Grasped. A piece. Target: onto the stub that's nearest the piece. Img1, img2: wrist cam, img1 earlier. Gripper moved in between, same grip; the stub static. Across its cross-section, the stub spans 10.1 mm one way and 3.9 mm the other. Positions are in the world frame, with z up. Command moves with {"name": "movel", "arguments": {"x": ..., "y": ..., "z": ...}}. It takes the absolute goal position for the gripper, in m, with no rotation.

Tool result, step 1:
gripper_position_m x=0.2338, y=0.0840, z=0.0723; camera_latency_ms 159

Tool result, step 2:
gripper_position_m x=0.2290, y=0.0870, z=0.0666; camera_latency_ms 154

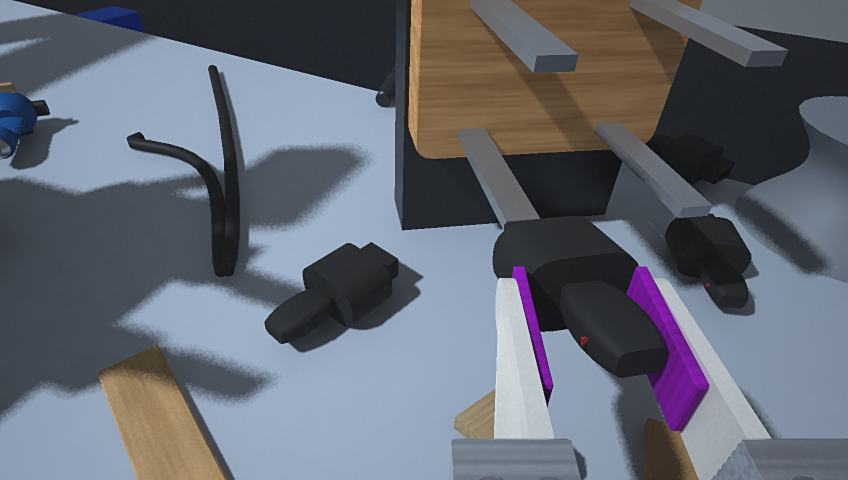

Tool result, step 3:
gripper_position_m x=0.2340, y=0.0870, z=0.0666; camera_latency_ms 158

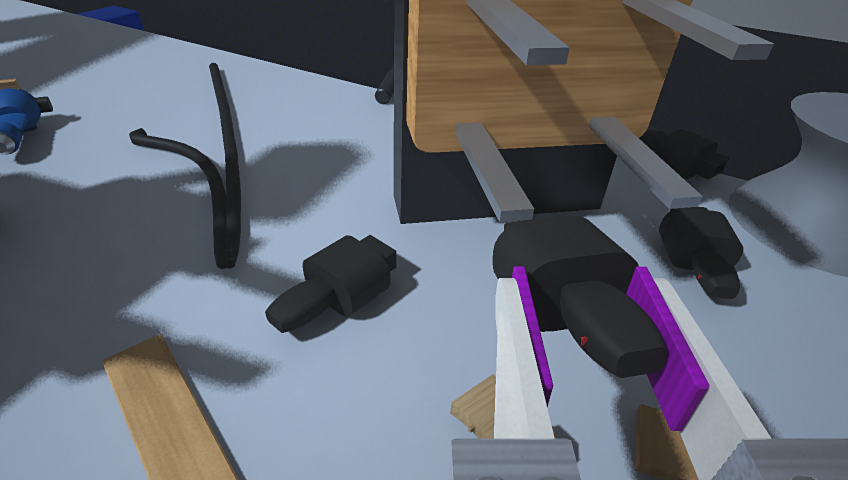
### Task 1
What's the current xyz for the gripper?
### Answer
x=0.2340, y=0.0870, z=0.0666
